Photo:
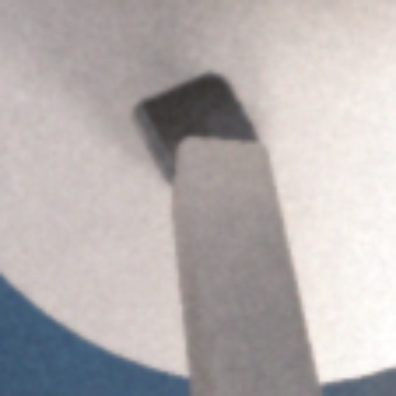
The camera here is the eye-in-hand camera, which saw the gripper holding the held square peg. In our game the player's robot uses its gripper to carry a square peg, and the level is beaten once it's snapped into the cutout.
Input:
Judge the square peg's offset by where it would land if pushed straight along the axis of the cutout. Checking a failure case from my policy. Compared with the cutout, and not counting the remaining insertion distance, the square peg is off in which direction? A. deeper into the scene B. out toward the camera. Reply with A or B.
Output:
A
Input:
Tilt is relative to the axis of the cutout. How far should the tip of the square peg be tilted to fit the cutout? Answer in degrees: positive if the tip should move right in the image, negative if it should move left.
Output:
+8°
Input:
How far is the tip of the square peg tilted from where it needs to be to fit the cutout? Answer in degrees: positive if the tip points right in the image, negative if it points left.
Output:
-8°
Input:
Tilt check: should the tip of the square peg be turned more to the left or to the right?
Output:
right
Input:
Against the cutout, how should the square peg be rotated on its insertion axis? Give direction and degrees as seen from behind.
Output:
Anticlockwise 33°
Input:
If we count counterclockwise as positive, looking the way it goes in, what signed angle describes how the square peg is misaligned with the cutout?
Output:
-33°
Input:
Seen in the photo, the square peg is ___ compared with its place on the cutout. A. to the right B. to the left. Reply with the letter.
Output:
A
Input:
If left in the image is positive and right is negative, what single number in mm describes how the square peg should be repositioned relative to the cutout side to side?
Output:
+2.7 mm
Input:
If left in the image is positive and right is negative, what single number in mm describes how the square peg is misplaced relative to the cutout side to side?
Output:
-2.7 mm
